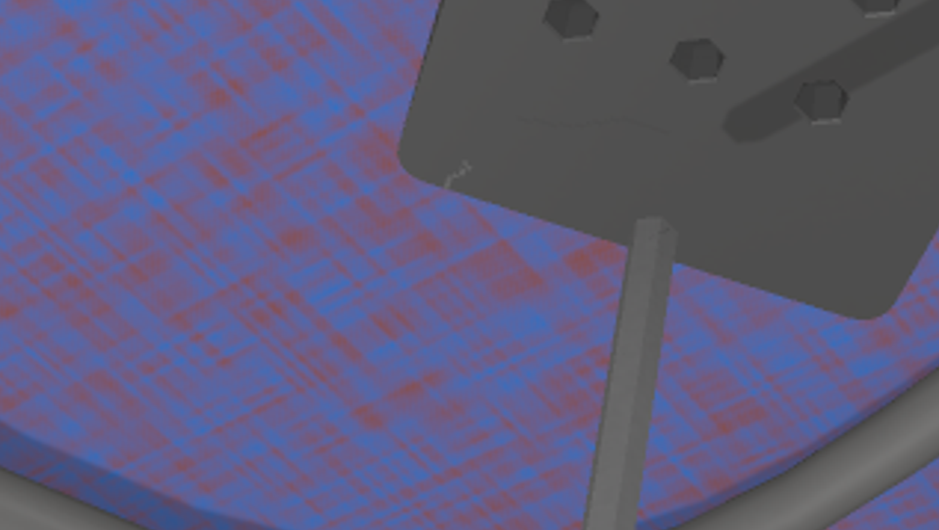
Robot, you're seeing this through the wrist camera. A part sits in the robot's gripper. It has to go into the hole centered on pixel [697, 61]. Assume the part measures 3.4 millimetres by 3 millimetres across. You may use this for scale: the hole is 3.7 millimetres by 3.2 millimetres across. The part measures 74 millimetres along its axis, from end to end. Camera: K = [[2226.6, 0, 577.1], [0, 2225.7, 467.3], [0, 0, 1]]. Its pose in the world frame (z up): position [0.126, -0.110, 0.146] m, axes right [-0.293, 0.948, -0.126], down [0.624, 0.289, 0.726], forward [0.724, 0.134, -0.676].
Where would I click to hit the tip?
(654, 232)

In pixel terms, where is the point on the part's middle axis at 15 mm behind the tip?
(630, 383)

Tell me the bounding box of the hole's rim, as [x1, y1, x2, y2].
[672, 41, 723, 81]

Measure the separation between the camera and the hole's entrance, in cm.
15.5 cm

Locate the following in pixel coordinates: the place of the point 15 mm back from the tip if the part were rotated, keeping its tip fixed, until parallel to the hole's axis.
(630, 383)

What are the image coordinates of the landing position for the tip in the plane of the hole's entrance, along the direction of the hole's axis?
(664, 169)

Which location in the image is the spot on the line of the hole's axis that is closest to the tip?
(688, 123)

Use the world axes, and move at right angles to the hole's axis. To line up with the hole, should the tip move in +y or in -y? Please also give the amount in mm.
0.9 mm -y

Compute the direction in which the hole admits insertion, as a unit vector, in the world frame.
[0.00, 0.00, -1.00]

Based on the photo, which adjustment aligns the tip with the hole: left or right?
Right

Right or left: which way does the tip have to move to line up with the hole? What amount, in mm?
1.2 mm right

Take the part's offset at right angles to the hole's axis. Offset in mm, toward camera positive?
-9.8 mm

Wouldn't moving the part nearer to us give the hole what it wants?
Yes

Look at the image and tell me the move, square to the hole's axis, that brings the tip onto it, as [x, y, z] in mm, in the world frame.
[-9.9, -0.9, 0.0]
